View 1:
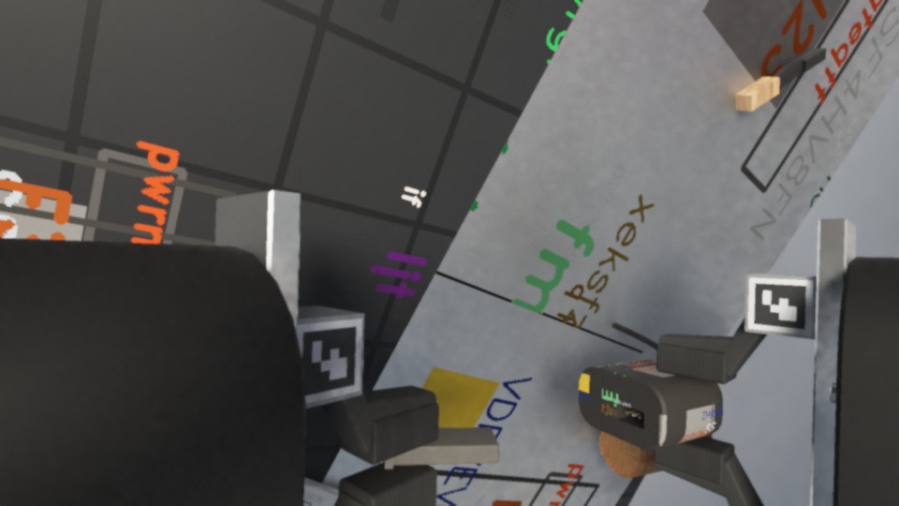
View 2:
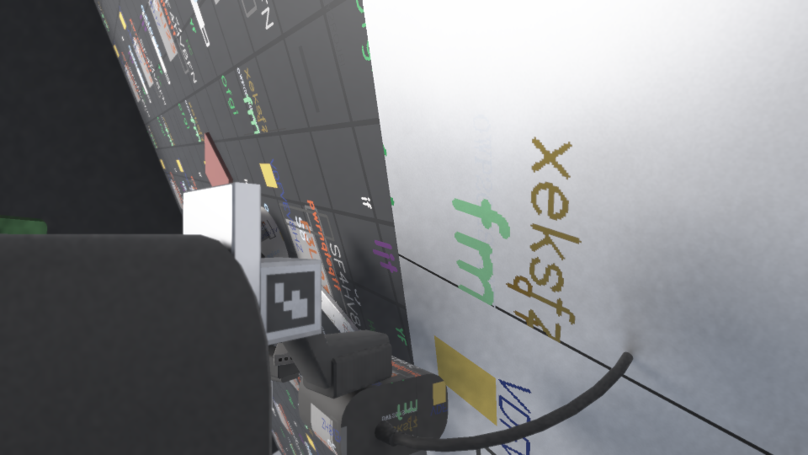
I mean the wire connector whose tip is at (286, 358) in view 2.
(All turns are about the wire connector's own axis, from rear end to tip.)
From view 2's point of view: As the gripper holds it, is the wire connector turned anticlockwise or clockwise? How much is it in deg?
anticlockwise, 5°
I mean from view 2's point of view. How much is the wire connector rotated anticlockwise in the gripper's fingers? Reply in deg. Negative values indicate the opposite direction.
5
